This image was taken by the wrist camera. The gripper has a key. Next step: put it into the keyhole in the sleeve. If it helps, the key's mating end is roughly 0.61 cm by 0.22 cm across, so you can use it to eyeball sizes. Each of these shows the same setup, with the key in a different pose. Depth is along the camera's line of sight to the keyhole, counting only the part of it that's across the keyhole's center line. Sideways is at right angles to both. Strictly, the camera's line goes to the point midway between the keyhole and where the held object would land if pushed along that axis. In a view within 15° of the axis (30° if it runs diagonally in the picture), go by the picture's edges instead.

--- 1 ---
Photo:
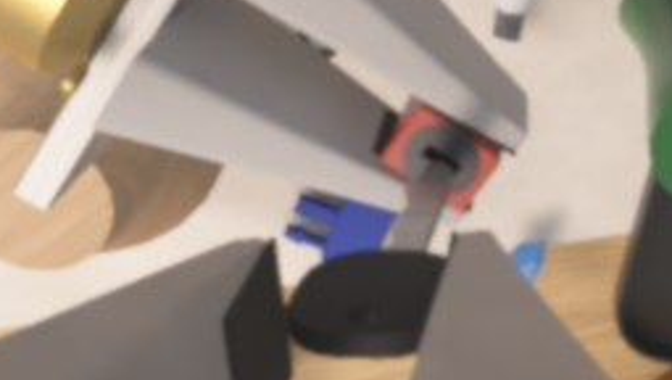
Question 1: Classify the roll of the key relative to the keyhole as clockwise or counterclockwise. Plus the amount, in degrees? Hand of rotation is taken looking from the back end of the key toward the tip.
38° counterclockwise
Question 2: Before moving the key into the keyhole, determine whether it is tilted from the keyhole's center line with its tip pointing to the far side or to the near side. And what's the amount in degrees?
1° to the near side
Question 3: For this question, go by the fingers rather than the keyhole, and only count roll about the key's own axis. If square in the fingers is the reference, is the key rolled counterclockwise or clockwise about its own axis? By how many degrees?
1° clockwise
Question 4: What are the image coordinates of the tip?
[436, 168]
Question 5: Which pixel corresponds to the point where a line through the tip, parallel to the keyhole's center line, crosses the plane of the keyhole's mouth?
[437, 166]

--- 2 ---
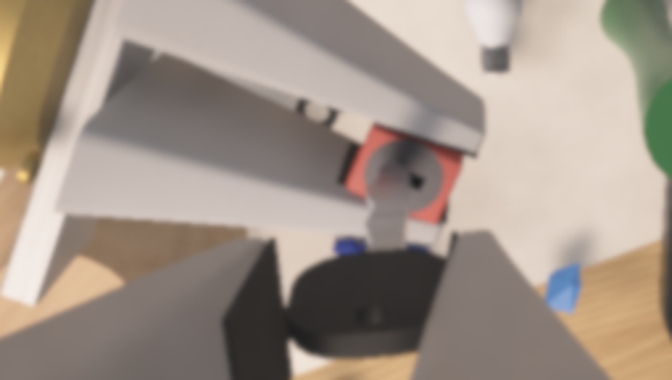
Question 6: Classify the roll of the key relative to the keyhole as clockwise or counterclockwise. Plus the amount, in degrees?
26° counterclockwise
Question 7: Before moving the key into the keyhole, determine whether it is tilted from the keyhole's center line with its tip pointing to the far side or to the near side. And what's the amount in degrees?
1° to the near side
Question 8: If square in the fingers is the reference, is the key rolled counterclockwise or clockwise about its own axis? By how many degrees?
0°
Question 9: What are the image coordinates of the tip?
[389, 169]
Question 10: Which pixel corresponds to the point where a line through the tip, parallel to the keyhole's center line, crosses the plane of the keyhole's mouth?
[389, 169]

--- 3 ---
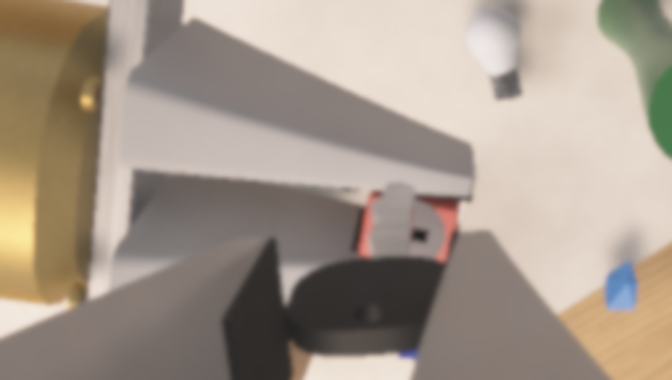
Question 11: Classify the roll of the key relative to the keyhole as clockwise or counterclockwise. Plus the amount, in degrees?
13° counterclockwise
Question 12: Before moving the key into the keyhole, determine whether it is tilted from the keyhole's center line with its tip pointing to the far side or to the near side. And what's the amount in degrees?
2° to the far side
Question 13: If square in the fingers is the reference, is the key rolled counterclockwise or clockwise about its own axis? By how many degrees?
0°
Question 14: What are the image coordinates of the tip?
[395, 188]
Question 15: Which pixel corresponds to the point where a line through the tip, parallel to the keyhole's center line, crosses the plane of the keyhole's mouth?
[402, 166]

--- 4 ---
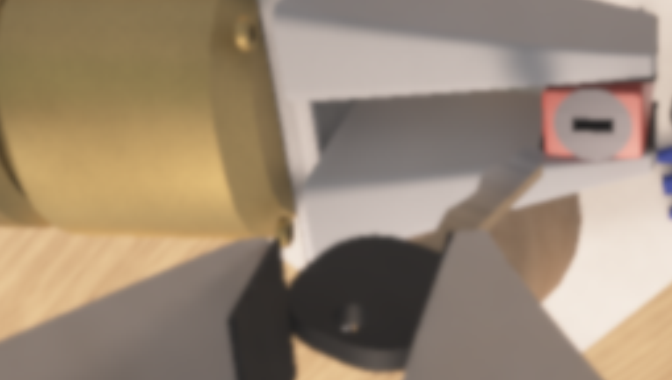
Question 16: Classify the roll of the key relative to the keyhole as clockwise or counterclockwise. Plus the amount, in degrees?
9° clockwise
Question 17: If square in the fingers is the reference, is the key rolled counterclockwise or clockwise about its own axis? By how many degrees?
8° clockwise
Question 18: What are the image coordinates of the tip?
[533, 154]
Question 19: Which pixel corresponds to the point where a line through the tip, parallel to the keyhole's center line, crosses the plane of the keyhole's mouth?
[543, 127]

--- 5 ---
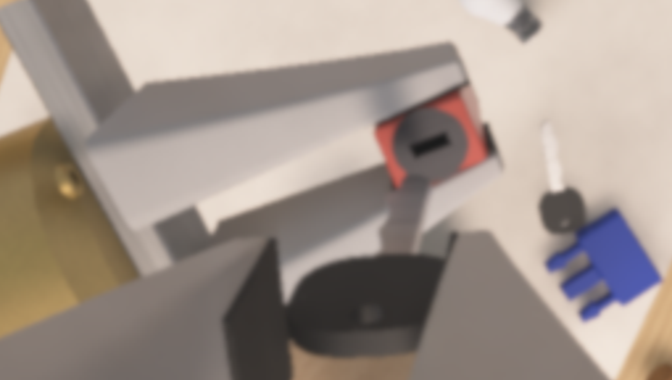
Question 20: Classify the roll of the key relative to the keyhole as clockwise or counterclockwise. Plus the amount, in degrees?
18° clockwise
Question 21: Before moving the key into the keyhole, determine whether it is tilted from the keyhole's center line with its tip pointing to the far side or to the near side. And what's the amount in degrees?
2° to the near side
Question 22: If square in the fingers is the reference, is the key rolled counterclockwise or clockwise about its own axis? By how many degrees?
0°
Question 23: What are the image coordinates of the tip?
[413, 180]
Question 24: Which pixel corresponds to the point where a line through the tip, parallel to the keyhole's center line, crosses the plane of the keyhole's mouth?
[414, 167]

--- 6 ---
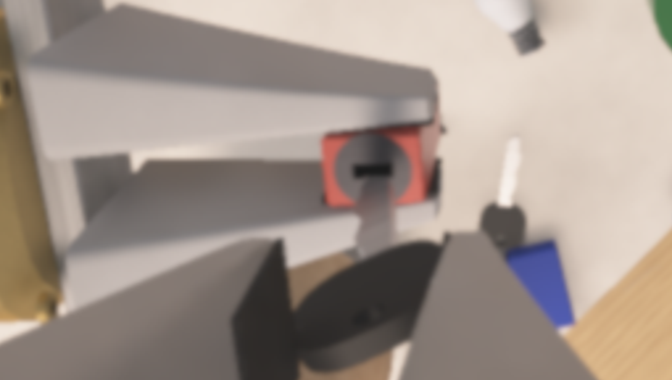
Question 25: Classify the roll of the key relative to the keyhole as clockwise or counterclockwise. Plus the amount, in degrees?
21° counterclockwise
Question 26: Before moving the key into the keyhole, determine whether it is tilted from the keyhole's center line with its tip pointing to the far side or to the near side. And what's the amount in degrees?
4° to the far side
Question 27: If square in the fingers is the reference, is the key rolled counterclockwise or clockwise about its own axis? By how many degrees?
21° counterclockwise
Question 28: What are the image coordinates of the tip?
[372, 184]
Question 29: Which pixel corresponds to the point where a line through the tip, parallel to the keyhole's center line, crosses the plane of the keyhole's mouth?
[374, 180]
